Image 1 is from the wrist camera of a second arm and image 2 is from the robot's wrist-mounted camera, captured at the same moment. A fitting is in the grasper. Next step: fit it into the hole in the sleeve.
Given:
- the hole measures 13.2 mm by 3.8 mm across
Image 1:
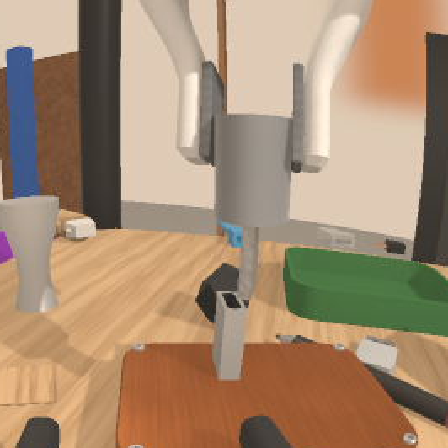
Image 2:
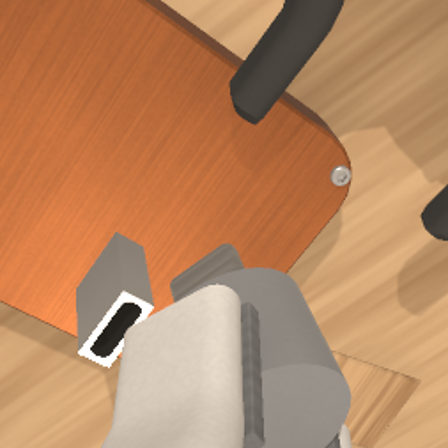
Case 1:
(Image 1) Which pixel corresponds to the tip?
(246, 291)

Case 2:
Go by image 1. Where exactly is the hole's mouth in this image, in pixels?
(231, 300)

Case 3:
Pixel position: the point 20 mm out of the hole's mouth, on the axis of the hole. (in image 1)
(235, 237)

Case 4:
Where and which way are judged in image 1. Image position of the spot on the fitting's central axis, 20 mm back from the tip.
(251, 212)

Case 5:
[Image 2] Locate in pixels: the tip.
(203, 268)

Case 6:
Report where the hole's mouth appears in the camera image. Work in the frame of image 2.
(115, 330)

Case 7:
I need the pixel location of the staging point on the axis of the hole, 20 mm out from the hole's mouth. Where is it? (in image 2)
(122, 395)

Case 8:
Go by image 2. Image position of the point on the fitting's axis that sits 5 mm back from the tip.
(208, 283)

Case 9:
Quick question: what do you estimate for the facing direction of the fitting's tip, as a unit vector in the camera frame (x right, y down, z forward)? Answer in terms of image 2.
[-0.19, -0.57, 0.80]

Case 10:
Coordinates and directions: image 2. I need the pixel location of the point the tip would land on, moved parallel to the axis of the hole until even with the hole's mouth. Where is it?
(193, 236)

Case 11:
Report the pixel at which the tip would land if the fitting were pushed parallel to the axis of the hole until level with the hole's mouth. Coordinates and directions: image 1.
(242, 333)

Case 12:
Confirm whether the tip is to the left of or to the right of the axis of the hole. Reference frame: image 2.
right

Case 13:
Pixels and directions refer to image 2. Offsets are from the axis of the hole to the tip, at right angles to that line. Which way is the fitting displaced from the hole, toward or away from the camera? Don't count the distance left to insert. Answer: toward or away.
toward

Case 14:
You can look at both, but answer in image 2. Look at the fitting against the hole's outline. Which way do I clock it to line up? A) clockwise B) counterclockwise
B

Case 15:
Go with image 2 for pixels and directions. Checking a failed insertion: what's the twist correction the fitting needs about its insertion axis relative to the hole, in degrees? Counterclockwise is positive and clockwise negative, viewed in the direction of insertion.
19.4°
